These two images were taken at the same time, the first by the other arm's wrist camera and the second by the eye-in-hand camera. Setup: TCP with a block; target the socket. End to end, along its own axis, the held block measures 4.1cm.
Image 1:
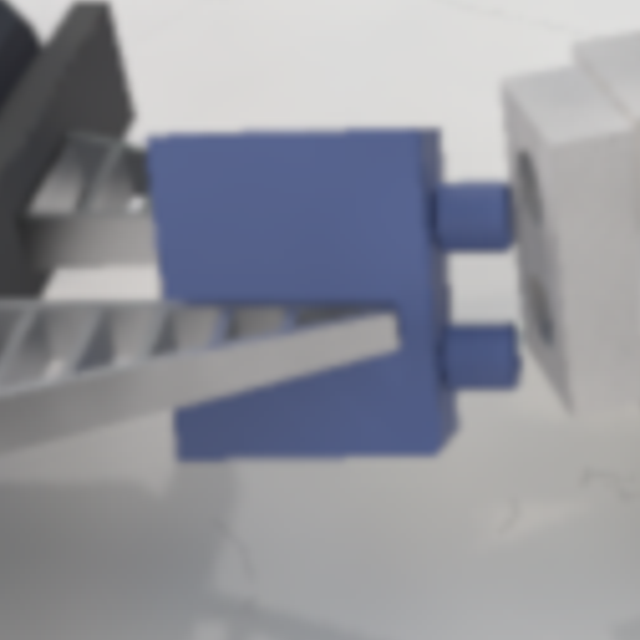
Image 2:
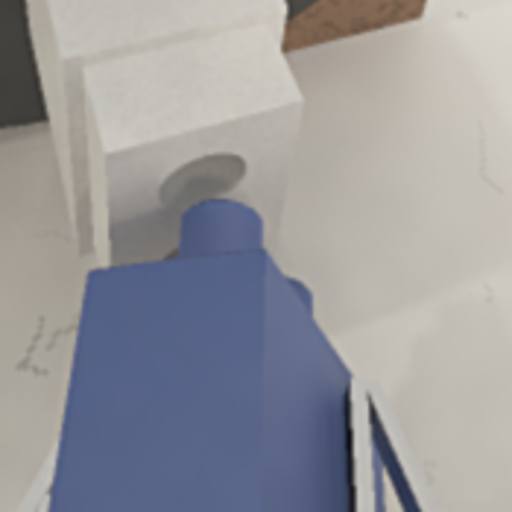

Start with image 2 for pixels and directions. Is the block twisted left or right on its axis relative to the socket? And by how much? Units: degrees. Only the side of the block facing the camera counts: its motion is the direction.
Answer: 23.9 degrees left
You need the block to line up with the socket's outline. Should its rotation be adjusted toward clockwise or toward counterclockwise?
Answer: It should be adjusted toward clockwise.
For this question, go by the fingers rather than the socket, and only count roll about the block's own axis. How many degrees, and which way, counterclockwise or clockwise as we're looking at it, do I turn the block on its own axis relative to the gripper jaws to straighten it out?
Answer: 24.2 degrees clockwise
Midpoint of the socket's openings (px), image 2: (200, 222)
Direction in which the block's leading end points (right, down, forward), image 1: [1.00, -0.02, -0.02]
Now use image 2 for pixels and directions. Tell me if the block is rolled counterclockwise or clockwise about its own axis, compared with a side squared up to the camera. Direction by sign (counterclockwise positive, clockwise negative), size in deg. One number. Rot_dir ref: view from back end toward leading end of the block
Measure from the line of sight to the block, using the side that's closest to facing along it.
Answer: 20.5
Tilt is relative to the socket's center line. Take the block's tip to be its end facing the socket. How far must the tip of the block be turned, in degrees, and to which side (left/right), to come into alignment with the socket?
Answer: 21.4 degrees, left
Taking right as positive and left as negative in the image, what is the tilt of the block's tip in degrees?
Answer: 21.4°
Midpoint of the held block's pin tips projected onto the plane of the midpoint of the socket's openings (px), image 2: (237, 218)
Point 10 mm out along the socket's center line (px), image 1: (457, 267)
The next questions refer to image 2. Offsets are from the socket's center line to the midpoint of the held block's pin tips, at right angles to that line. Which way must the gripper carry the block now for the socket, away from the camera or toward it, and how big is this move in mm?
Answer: Toward the camera, 3 mm.
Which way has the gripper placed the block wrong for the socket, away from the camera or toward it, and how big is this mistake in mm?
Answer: Away from the camera, 3 mm.
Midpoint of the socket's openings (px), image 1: (536, 251)
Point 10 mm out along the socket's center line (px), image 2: (230, 314)
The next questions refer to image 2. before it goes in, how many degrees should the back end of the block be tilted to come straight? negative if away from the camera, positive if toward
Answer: -4.5°
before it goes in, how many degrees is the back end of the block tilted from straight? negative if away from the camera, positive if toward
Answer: +4.5°
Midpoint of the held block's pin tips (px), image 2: (250, 255)
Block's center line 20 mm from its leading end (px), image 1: (350, 290)
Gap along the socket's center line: 4 mm
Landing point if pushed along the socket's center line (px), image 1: (548, 280)
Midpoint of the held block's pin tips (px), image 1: (515, 287)
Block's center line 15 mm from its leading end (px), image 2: (245, 412)
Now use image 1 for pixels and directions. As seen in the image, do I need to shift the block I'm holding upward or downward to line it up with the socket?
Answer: upward
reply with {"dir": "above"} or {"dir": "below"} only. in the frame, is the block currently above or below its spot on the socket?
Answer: {"dir": "below"}
